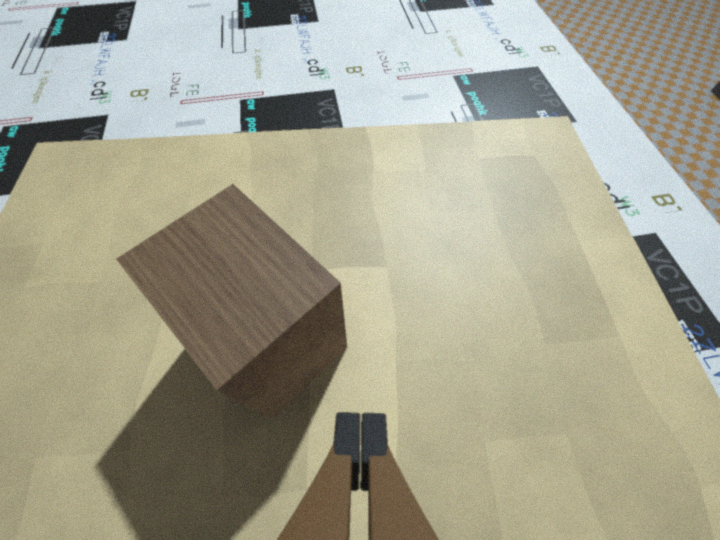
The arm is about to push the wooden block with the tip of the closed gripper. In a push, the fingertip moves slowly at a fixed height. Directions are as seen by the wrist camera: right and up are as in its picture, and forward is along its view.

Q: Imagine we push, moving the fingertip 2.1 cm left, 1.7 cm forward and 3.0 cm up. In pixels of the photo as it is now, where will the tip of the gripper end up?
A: (307, 329)

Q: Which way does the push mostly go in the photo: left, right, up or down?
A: up

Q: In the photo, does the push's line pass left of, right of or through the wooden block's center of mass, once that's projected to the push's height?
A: Right of it

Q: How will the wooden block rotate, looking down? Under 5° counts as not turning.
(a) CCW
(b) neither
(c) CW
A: a

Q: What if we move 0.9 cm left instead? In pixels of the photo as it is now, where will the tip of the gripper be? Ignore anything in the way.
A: (333, 426)
